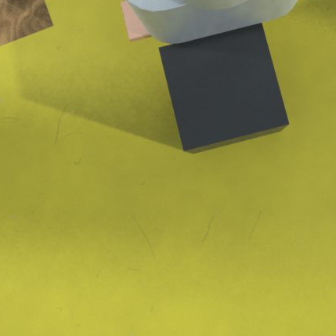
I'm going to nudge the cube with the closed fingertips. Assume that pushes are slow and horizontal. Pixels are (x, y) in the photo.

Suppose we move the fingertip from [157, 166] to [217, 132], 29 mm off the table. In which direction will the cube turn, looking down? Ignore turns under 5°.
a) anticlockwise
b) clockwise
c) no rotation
a

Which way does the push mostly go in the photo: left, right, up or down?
right
